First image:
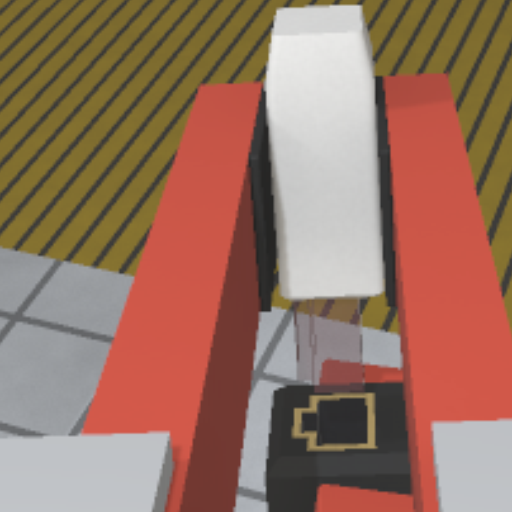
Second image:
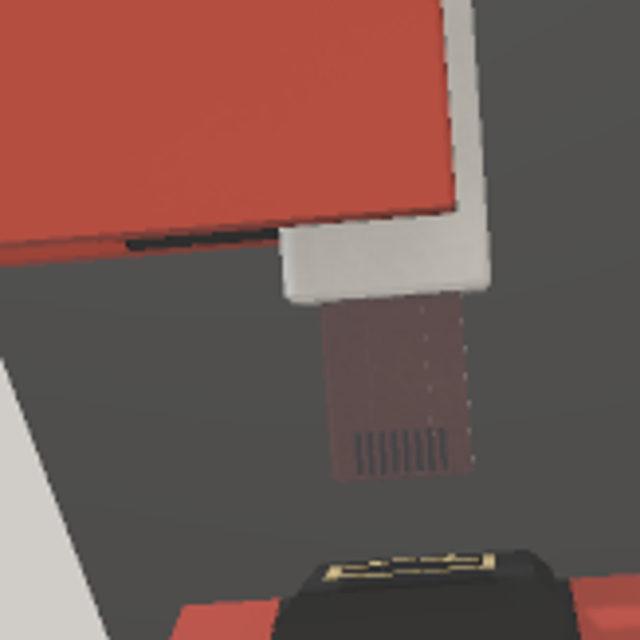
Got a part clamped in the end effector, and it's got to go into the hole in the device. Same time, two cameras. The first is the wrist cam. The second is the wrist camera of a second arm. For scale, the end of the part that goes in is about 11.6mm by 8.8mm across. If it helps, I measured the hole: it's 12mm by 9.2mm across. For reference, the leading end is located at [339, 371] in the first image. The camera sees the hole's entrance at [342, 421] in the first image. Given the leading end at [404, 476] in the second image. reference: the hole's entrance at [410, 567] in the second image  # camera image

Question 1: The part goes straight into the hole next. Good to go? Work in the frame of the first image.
Yes. It's lined up and straight, so guide it straight in.
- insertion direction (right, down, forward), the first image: [0.06, 0.96, 0.29]
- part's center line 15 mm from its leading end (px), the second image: [390, 297]
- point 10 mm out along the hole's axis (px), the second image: [402, 449]
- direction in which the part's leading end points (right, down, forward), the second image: [0.08, 0.99, 0.09]
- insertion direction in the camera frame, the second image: [0.08, 0.99, 0.09]
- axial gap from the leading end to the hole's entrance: 7.7 mm
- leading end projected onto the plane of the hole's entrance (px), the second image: [410, 567]
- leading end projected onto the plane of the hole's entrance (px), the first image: [342, 421]
